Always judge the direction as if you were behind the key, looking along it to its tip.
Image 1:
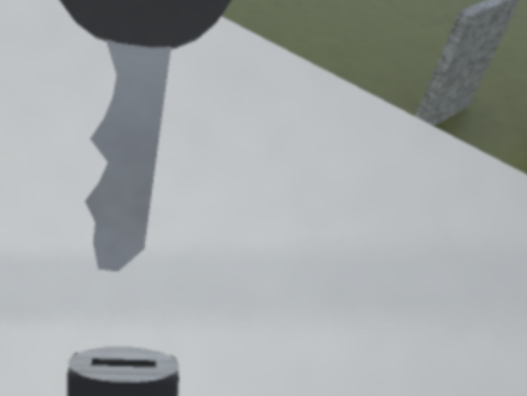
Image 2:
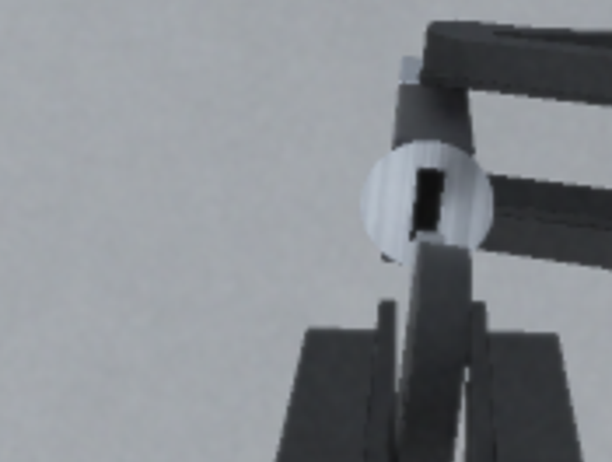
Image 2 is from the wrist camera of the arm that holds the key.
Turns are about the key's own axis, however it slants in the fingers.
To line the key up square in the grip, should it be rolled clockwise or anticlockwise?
anticlockwise
